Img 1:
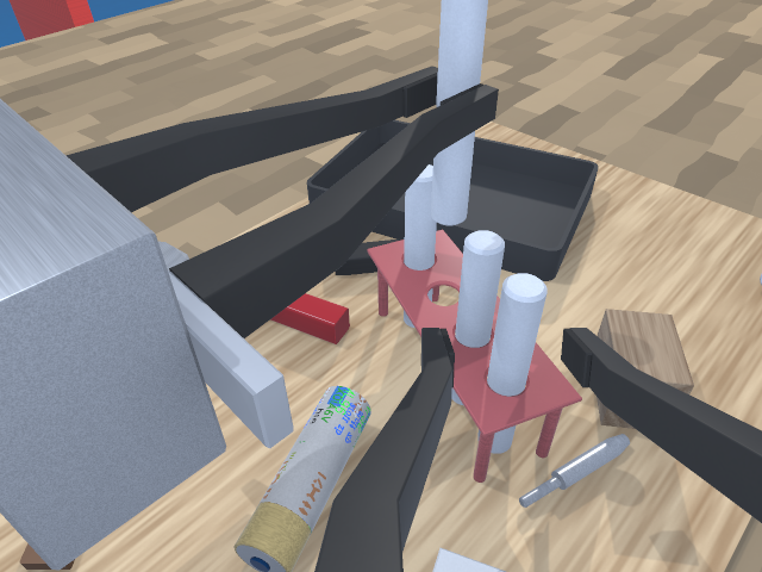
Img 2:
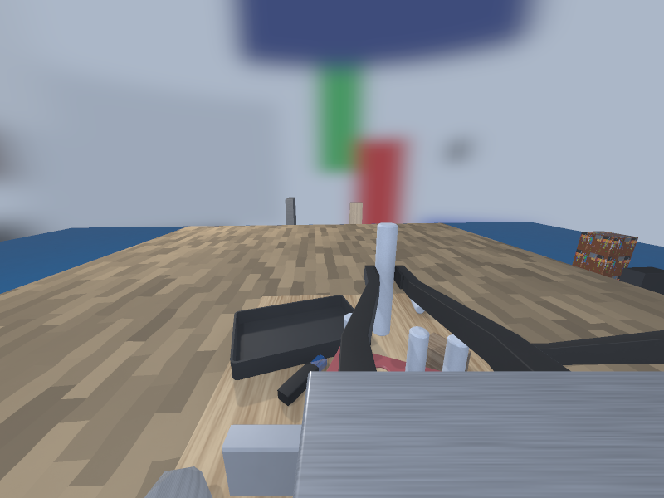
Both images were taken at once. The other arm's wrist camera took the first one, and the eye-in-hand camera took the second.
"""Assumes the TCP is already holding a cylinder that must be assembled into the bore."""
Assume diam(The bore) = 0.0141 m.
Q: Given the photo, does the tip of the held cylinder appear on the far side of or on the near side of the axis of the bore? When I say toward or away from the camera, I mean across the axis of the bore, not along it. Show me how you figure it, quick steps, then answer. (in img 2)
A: Img 2: tip at (380, 331), bore at (380, 372)
Img 1: tip at (448, 217), bore at (444, 293)
Let g be the gap along the axis, d the offset away from img 2's camera, and s the offset to the right in img 2
s ≈ -2.3 mm
In img 2 it looks 28.1 mm out along the axis: 0.74 g + 0.68 d = 28.1
In img 1 it looks -0.6 mm across the axis (right is positive): 0.79 d + 0.61 s = -0.6
Solving: g = 37.0 mm, d = 1.0 mm
Answer: far side
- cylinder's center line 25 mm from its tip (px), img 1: (452, 159)
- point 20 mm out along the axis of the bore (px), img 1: (447, 256)
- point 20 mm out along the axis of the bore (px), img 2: (382, 351)
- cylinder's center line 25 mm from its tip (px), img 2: (382, 302)
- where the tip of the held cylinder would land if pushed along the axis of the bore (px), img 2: (378, 370)
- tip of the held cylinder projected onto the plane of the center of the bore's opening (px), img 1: (443, 289)
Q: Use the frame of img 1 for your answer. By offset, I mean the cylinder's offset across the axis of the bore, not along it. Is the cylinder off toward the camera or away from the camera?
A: away from the camera
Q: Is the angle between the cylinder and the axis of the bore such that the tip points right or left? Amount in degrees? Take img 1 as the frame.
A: 0 degrees
